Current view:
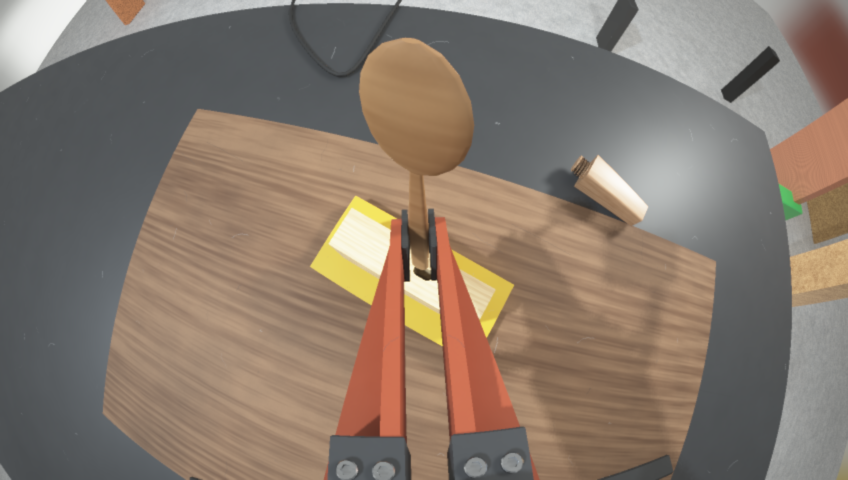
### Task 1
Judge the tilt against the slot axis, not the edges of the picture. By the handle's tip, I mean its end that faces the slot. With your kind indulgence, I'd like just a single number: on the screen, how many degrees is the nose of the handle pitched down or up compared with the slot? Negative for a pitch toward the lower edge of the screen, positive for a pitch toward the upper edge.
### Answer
-10.2°
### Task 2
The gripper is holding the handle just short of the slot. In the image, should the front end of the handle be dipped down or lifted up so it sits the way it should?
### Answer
up
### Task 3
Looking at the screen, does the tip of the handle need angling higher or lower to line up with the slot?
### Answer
Higher
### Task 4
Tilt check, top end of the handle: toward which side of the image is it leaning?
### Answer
Left
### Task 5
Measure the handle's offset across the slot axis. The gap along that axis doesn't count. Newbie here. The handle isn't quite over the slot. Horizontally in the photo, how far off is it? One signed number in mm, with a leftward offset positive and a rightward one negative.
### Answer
+2 mm
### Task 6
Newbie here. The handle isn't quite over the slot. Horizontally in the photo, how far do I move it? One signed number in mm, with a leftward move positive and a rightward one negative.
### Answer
-2 mm
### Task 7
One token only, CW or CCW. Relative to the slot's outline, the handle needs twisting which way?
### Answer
CW
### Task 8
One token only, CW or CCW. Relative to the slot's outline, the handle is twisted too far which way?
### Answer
CCW
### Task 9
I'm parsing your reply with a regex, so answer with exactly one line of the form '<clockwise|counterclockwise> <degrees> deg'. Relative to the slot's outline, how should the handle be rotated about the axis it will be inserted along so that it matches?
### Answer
clockwise 5.9 deg
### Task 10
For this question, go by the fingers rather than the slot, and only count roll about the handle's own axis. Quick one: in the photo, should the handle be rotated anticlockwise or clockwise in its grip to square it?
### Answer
It should be rotated anticlockwise in its grip.
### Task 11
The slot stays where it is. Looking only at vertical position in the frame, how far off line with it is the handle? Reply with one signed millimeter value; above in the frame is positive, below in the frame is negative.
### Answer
+2 mm
